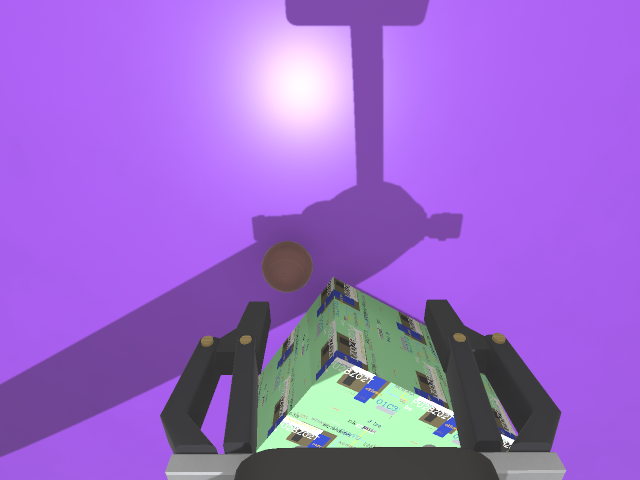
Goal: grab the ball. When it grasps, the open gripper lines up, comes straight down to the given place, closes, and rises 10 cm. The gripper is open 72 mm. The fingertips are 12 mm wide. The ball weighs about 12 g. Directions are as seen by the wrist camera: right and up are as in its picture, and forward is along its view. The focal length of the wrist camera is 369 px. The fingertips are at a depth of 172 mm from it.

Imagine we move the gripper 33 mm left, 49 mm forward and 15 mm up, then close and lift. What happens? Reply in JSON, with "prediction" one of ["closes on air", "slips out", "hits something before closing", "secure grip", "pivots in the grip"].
{"prediction": "closes on air"}
